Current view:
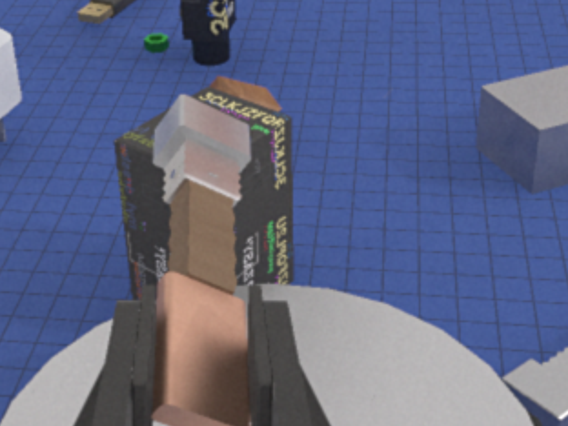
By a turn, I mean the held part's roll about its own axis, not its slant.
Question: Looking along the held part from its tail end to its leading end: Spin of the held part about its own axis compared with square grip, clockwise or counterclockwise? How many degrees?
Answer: Clockwise, 31°

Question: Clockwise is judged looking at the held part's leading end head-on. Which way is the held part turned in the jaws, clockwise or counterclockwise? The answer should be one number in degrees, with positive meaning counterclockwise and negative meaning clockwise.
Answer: 31

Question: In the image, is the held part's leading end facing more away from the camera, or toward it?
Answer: Away

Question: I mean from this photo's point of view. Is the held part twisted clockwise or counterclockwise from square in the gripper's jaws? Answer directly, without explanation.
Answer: Clockwise

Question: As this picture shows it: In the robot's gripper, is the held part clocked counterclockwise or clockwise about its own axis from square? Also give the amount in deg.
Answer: Clockwise, 31°
